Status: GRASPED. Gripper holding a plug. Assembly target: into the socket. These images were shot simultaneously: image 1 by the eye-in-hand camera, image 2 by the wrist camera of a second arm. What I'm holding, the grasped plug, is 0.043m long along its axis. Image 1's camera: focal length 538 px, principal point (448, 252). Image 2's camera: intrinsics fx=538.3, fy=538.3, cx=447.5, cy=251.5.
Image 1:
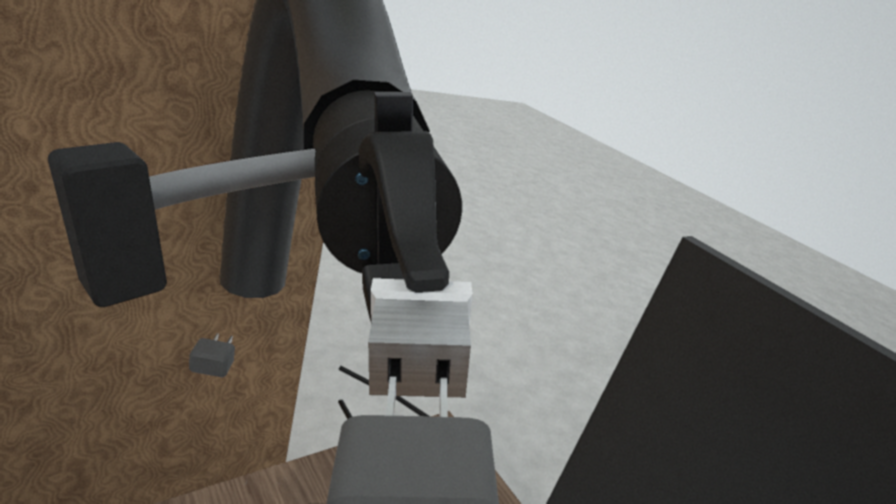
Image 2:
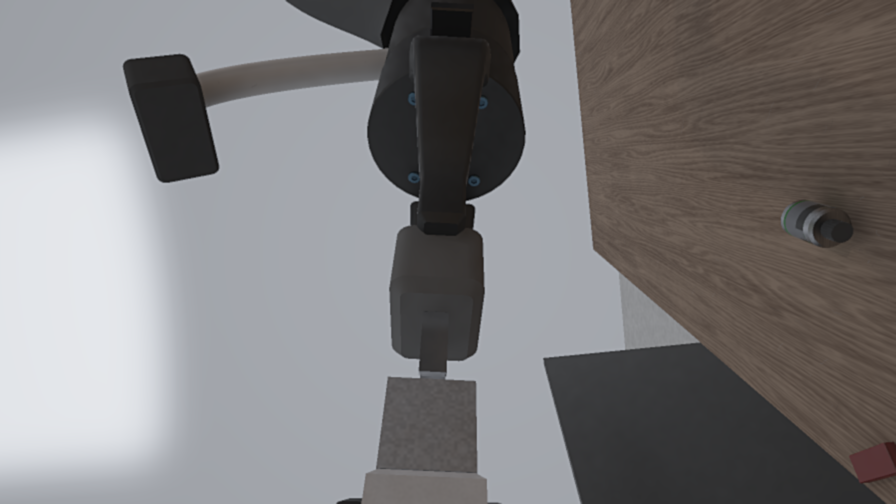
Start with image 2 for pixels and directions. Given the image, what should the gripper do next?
It's lined up and straight, so push it straight in.
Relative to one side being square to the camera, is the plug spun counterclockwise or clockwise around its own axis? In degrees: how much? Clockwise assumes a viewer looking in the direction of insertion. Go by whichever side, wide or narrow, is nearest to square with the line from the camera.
0°
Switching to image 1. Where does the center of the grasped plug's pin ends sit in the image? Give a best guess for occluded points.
(418, 385)
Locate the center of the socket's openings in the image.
(418, 371)
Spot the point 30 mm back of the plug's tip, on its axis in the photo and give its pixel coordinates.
(413, 490)
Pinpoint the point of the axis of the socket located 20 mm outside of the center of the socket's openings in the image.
(416, 430)
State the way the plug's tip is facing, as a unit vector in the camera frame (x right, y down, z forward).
[-0.02, -0.50, 0.87]
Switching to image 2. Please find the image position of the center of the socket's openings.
(430, 412)
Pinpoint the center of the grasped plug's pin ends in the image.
(431, 391)
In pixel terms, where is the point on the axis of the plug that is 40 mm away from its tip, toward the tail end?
(438, 269)
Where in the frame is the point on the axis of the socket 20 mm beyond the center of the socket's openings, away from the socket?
(434, 341)
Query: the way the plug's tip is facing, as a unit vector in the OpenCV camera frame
[-0.03, 0.67, -0.74]
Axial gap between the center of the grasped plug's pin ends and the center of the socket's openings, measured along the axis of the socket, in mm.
5 mm
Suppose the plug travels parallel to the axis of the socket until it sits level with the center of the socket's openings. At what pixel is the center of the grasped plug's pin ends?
(430, 412)
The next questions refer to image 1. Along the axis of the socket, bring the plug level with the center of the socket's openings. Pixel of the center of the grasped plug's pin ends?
(418, 371)
